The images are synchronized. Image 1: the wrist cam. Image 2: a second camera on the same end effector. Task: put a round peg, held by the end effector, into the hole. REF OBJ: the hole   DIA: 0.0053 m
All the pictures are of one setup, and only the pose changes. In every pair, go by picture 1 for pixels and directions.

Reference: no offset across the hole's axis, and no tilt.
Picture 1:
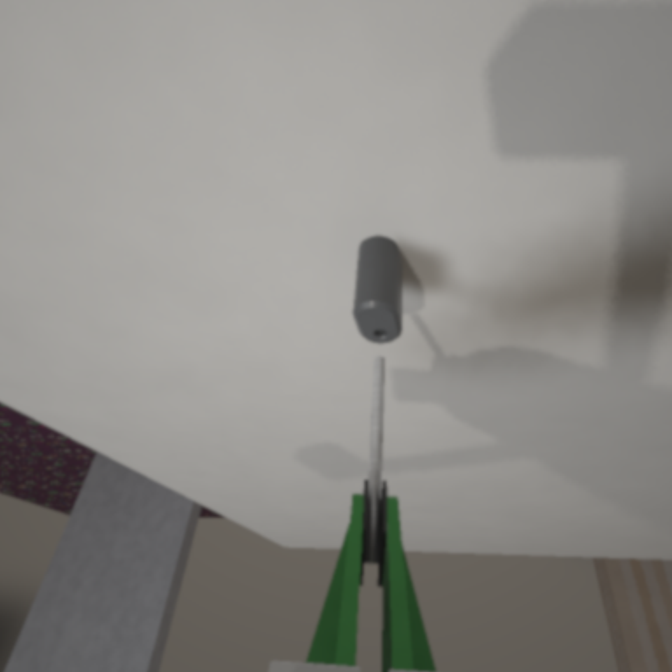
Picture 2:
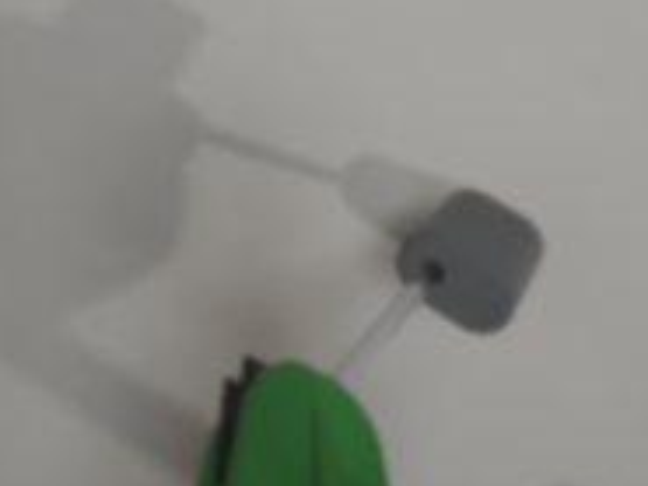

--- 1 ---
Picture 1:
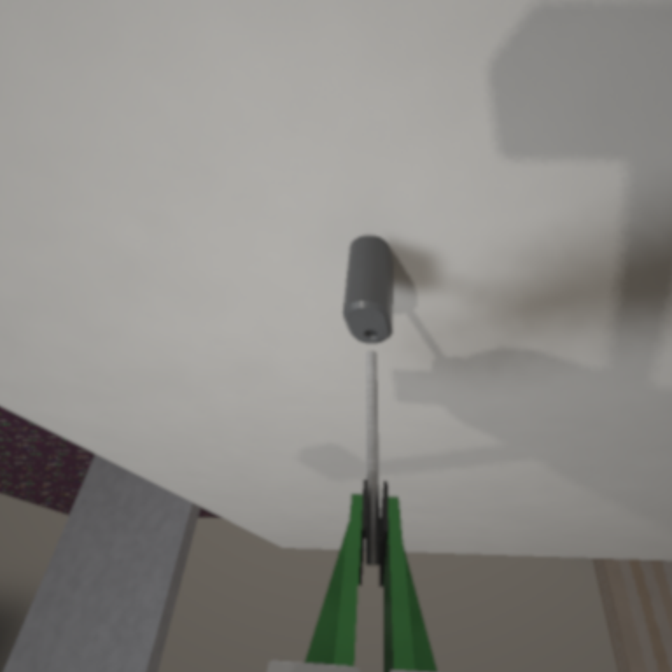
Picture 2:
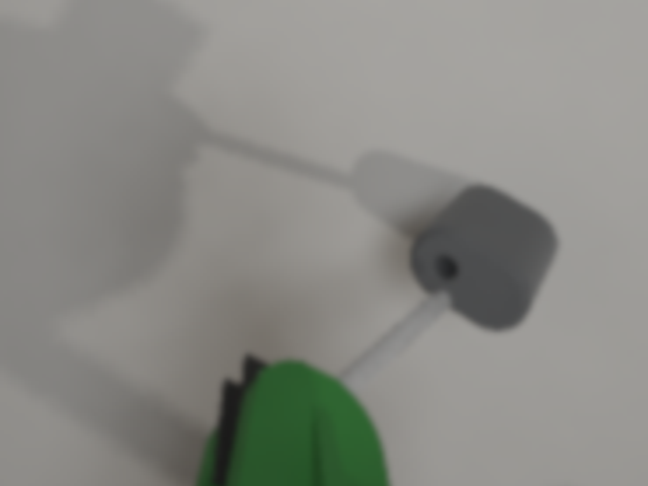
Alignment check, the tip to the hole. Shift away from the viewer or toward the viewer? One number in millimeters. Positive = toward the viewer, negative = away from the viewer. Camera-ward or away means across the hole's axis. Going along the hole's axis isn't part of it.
-3.4

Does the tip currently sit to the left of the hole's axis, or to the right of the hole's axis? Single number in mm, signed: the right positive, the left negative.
0.4

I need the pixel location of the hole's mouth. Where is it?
(371, 334)

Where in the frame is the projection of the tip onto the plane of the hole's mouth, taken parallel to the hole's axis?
(372, 329)

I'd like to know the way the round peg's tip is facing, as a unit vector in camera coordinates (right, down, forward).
[0.00, -0.85, 0.52]

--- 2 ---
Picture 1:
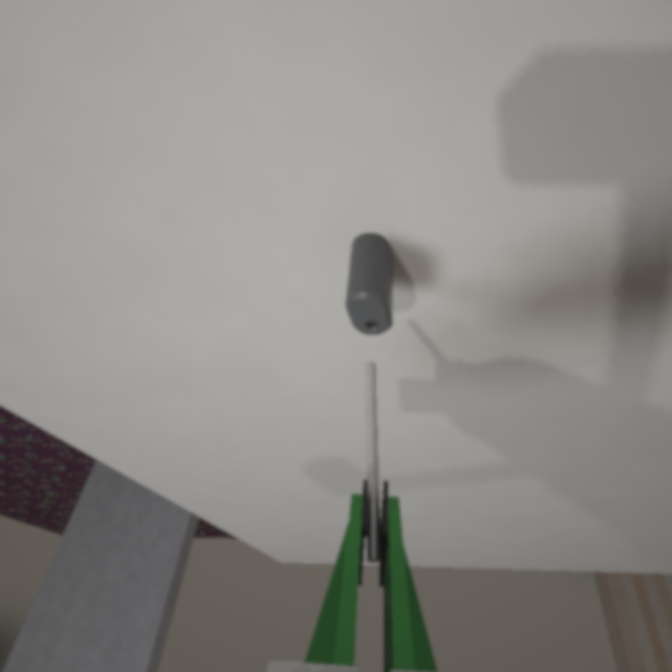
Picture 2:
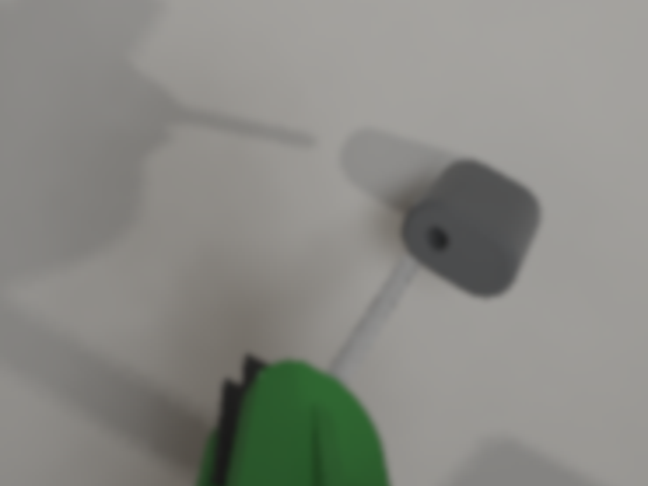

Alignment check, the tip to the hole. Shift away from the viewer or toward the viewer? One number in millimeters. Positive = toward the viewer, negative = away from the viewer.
1.4

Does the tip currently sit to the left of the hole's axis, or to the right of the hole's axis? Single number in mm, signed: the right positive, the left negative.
0.1

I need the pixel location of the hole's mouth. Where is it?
(372, 325)

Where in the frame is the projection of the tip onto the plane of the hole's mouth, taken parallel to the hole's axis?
(372, 327)

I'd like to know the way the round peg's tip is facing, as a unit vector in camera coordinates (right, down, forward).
[0.00, -0.75, 0.66]

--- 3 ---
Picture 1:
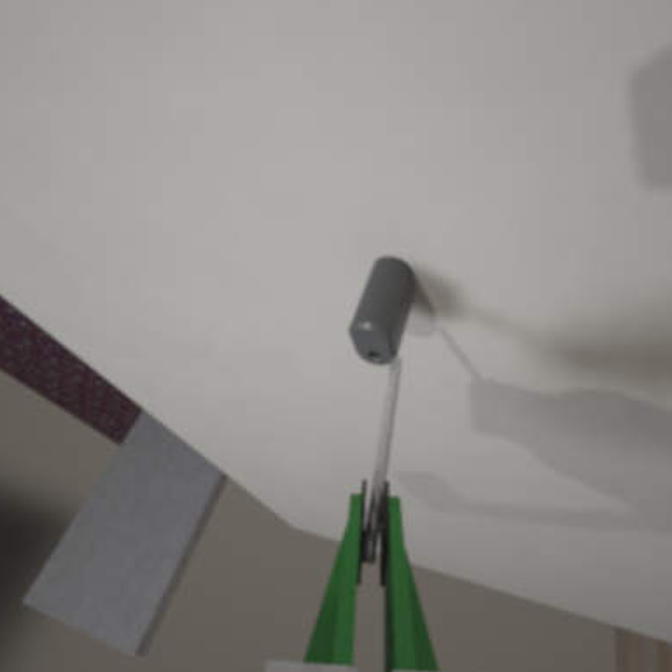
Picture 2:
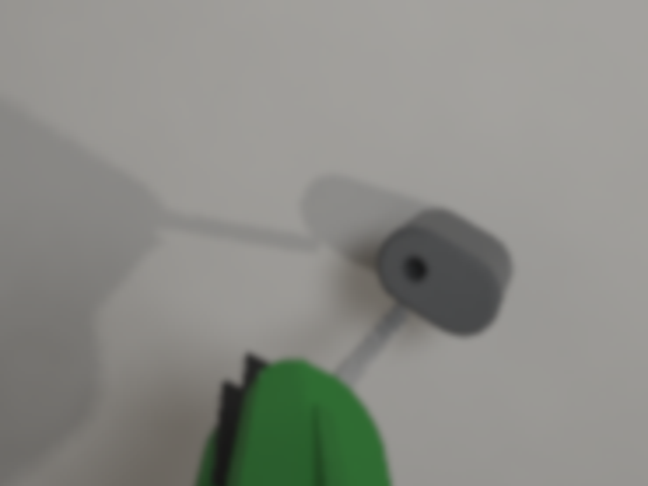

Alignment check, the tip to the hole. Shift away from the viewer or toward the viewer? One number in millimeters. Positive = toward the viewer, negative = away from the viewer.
-4.7

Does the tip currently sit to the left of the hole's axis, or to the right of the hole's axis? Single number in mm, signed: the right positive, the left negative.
8.5

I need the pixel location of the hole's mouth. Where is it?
(374, 355)

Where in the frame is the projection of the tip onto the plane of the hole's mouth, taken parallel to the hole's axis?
(397, 356)

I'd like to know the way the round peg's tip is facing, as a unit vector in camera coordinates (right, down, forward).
[0.17, -0.80, 0.58]

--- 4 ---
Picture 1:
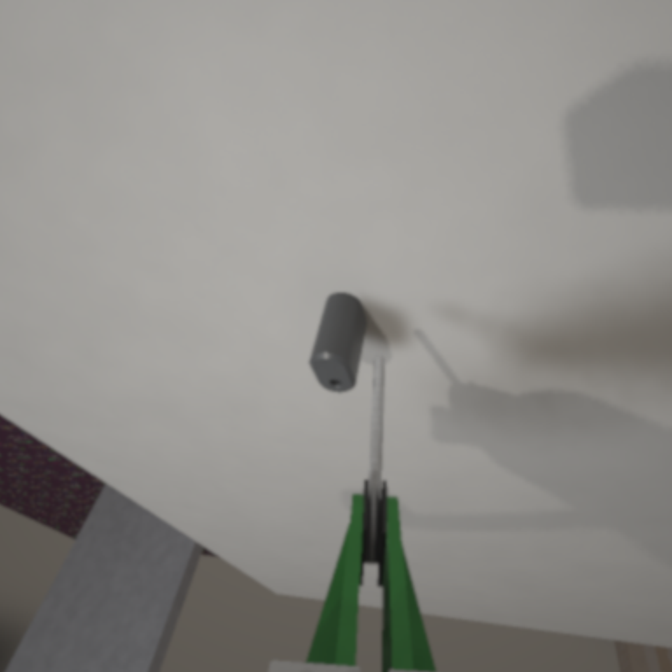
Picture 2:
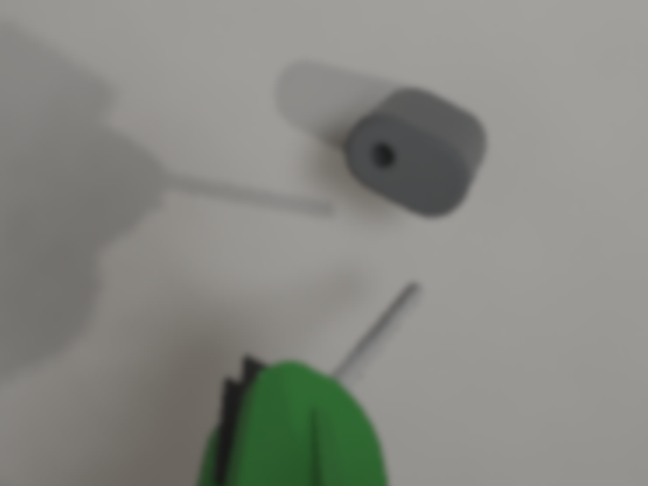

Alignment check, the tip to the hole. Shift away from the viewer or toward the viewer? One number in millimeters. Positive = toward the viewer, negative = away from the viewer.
-24.6

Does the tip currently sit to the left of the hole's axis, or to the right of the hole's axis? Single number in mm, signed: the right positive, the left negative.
15.5

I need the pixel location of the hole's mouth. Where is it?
(335, 383)

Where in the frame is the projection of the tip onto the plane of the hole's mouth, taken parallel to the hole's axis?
(380, 356)

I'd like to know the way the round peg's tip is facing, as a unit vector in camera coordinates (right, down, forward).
[0.06, -0.80, 0.60]
